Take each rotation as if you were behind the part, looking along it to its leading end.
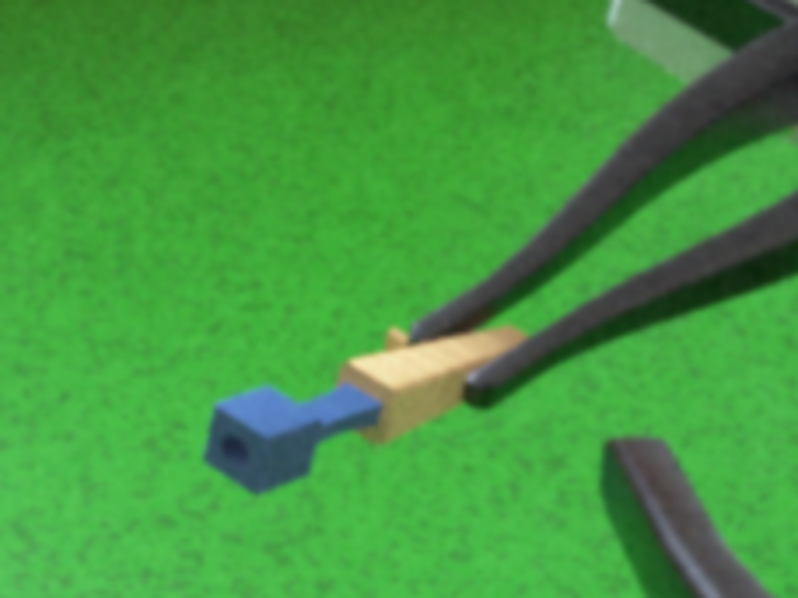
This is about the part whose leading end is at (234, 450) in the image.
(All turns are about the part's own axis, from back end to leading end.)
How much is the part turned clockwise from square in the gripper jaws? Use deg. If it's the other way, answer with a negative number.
8.5
